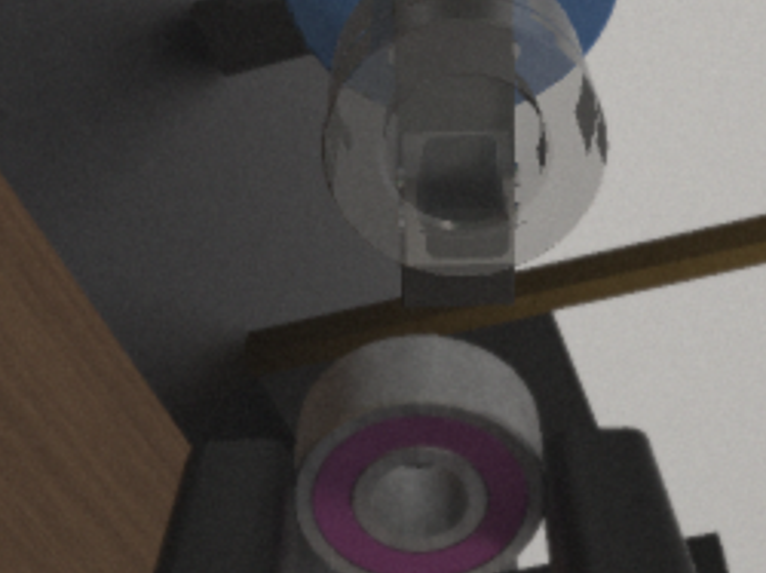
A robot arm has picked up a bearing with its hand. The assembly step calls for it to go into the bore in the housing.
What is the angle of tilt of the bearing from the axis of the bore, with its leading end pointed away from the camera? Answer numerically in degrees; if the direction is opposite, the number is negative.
-4

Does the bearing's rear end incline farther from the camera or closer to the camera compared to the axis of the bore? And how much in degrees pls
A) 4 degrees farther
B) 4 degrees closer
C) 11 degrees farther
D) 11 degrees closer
A

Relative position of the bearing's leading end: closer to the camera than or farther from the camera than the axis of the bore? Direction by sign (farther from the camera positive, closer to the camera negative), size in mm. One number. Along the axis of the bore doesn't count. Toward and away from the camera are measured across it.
-2

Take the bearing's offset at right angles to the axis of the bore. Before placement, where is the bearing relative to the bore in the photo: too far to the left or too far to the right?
It's too far to the left.

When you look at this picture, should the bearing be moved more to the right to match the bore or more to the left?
right

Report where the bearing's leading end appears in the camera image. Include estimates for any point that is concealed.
(418, 432)

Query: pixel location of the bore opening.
(465, 152)

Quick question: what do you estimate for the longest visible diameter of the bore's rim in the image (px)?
164 px

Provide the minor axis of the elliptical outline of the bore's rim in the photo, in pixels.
147 px

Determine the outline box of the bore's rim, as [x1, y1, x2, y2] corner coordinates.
[383, 77, 546, 225]

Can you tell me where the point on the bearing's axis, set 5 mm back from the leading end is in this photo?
(419, 481)

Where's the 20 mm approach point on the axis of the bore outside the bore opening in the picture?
(473, 242)

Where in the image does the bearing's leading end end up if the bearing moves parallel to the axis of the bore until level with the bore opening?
(414, 142)

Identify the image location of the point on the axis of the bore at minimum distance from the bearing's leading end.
(493, 447)

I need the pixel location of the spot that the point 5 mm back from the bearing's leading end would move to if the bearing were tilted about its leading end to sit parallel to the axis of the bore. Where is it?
(419, 477)
